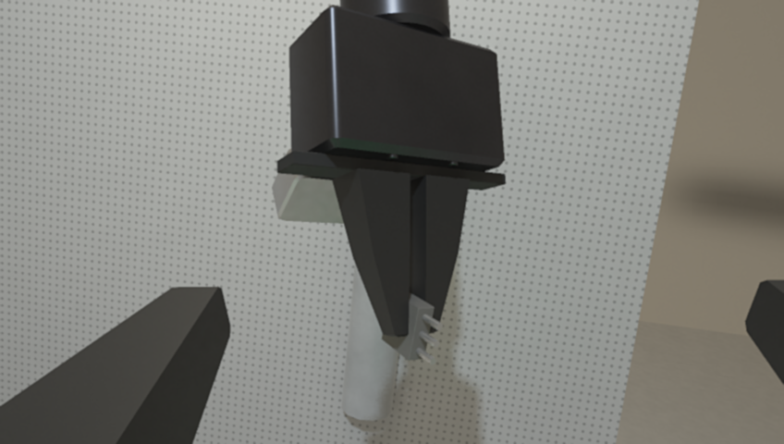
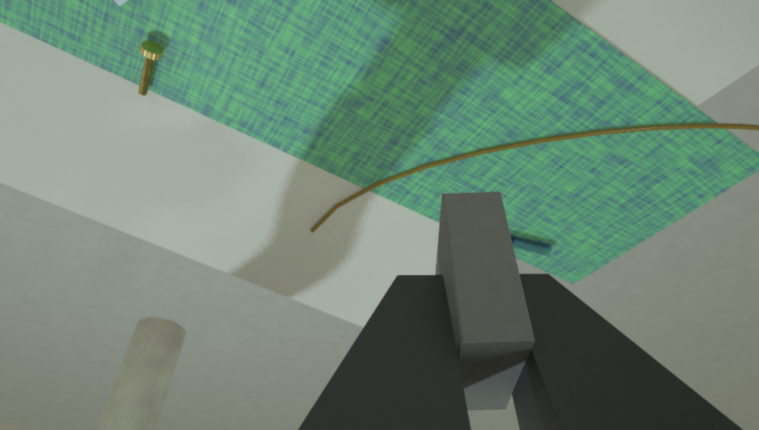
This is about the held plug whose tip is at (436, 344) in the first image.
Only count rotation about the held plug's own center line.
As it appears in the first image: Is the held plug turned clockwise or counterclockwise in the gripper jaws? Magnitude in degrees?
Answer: 2° clockwise
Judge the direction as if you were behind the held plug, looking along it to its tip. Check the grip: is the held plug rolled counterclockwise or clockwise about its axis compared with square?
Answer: Counterclockwise
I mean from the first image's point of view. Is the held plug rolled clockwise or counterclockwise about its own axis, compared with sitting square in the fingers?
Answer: Clockwise
